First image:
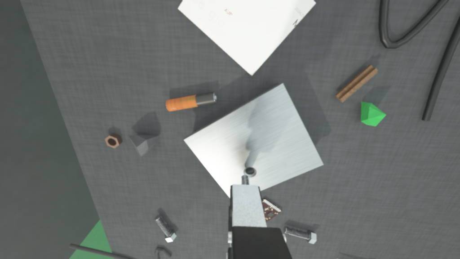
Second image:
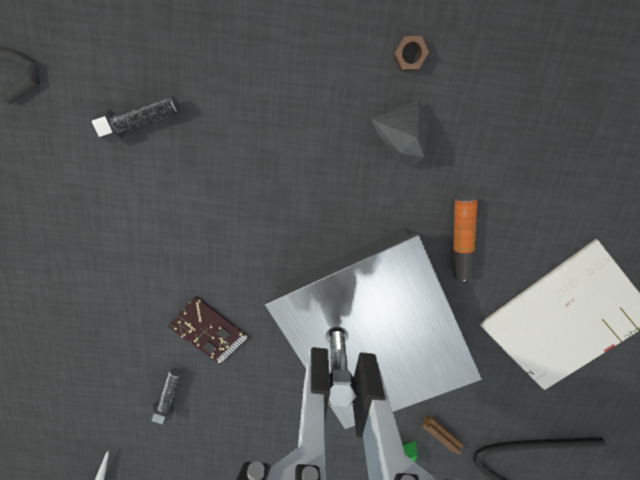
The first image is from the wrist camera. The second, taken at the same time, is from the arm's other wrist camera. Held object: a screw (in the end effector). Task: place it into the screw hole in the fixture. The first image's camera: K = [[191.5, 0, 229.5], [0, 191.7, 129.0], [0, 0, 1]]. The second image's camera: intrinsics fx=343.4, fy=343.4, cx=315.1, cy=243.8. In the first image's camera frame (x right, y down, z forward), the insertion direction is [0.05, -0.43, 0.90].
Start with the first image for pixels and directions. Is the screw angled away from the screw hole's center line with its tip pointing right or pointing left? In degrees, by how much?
0°
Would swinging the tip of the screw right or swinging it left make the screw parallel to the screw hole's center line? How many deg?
0°
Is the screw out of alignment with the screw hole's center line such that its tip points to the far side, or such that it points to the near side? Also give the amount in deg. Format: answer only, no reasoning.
0°
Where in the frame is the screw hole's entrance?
(249, 172)
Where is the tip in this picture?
(245, 177)
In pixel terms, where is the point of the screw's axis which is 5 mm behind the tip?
(245, 181)
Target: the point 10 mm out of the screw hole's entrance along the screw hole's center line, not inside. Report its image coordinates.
(250, 179)
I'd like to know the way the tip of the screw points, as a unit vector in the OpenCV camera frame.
[0.05, -0.43, 0.90]
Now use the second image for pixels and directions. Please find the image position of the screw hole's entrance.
(337, 336)
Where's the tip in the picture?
(337, 337)
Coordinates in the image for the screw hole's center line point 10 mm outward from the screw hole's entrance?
(337, 347)
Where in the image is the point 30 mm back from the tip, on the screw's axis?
(339, 379)
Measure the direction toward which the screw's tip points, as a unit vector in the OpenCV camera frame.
[0.02, -0.35, 0.94]
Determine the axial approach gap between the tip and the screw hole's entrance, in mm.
7.5 mm
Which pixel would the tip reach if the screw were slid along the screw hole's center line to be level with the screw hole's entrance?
(337, 328)
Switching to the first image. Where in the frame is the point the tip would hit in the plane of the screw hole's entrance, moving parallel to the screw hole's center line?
(245, 172)
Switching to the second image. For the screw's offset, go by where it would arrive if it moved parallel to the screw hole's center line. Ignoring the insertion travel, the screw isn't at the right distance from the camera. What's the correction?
Move it farther from the camera.
